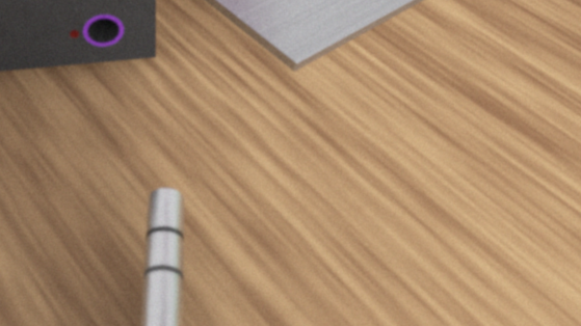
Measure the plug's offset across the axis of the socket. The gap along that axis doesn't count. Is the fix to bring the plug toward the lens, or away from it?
Toward the lens, 1.2 mm.
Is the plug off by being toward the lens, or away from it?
Away from the lens, 1.2 mm.
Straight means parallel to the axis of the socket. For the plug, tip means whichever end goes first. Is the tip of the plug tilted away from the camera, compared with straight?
Yes
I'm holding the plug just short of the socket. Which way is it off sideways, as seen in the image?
Right.
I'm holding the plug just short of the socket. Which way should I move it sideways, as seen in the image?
Left.
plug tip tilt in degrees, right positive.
9
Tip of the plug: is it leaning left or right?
Right.
